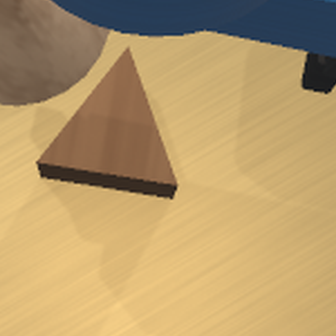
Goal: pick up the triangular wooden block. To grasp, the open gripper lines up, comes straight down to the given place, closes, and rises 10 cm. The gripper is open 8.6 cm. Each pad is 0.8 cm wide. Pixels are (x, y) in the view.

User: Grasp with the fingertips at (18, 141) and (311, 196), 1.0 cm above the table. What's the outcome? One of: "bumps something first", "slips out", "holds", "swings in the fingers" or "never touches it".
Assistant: holds
